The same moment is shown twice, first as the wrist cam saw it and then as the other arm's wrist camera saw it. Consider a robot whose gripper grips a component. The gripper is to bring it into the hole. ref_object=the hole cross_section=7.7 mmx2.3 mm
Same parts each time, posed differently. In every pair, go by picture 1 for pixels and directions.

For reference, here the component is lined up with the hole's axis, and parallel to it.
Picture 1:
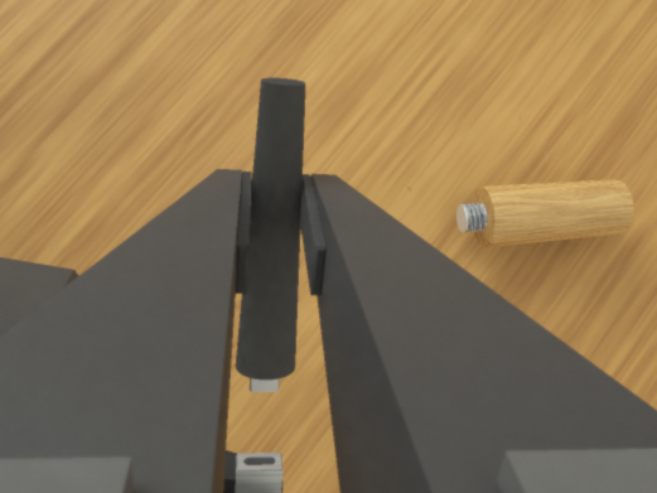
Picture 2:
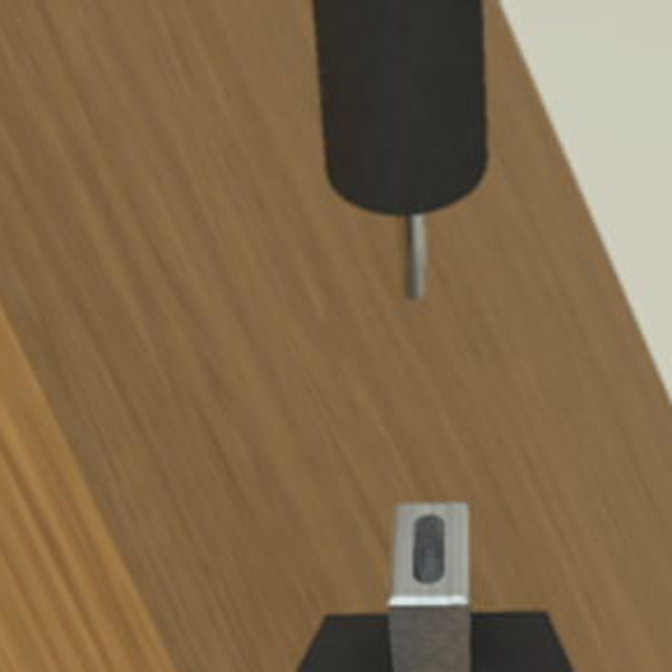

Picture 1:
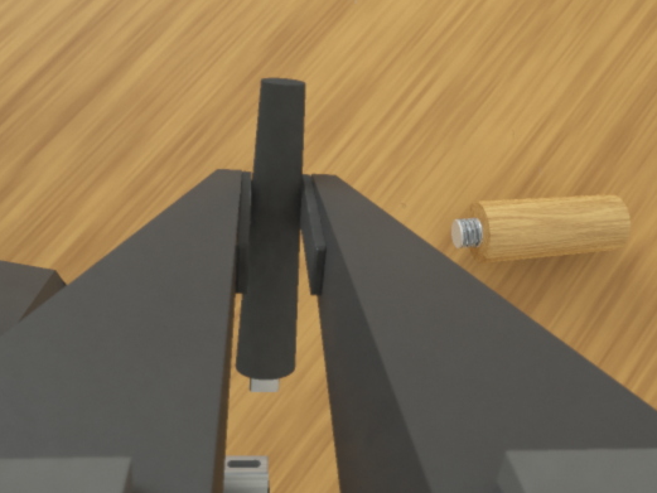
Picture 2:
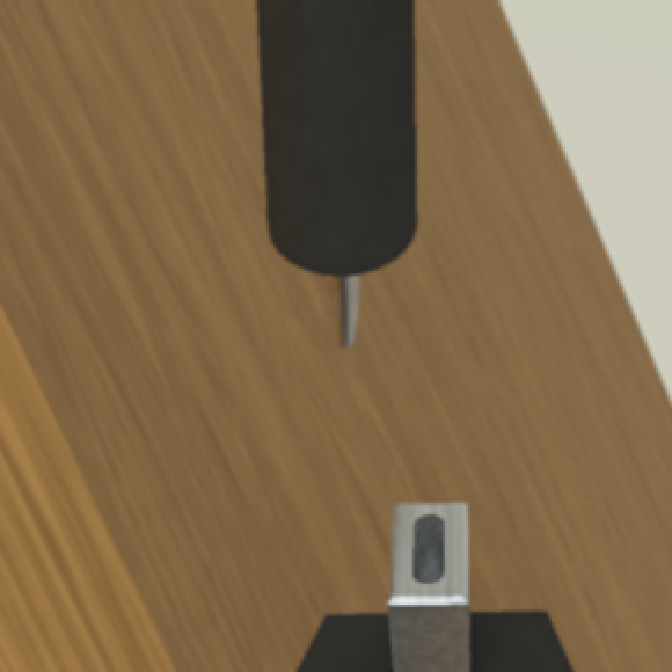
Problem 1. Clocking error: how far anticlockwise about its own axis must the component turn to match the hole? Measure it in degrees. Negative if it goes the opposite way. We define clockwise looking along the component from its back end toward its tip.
0.0
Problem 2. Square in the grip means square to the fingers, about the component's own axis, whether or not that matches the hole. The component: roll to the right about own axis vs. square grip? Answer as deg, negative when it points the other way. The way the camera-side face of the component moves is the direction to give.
0.0
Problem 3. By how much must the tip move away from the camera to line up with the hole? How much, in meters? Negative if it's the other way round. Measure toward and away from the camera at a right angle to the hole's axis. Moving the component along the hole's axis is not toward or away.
-0.0049
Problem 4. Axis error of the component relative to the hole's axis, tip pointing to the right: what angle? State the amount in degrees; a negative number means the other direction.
+0.2
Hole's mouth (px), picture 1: (244, 463)
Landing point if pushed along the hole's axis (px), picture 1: (260, 448)

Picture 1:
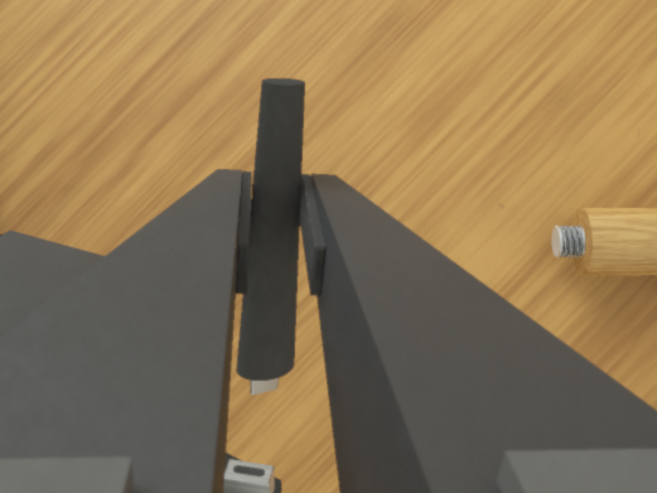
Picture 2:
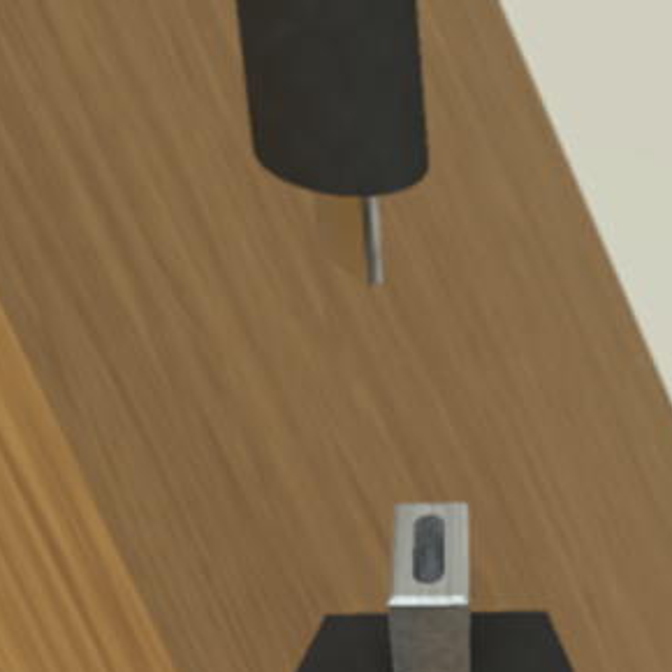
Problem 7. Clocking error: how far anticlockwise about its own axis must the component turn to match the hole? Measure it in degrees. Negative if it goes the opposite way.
-32.8
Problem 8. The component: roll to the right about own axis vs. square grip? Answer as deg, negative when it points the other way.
+18.8
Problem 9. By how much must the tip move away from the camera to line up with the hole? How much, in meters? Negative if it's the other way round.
-0.0033
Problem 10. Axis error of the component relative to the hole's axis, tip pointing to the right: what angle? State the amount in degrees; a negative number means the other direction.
-2.3
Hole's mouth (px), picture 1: (249, 470)
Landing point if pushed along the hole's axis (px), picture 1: (263, 459)

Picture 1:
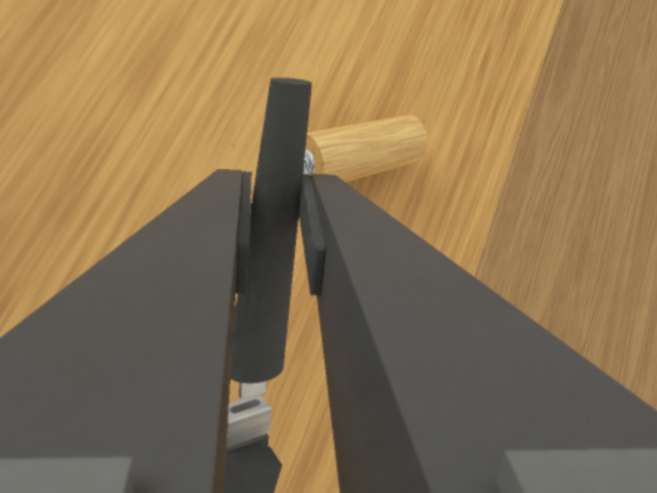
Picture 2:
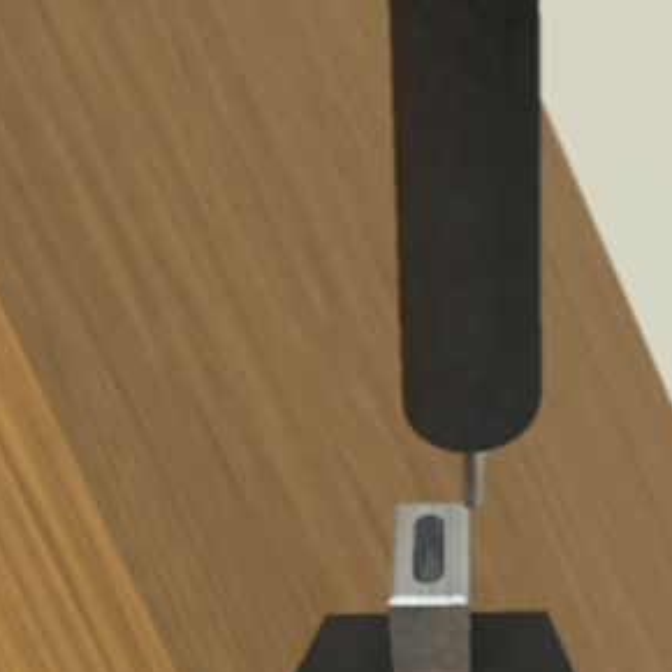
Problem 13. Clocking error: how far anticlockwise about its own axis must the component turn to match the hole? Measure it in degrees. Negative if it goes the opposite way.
+2.9
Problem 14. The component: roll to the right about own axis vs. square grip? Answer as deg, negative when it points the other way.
+23.7
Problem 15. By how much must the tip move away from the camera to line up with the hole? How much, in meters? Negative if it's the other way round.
+0.0031
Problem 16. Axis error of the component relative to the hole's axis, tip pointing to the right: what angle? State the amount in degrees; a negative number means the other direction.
-1.9
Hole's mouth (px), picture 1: (245, 406)
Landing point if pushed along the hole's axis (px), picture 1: (250, 416)
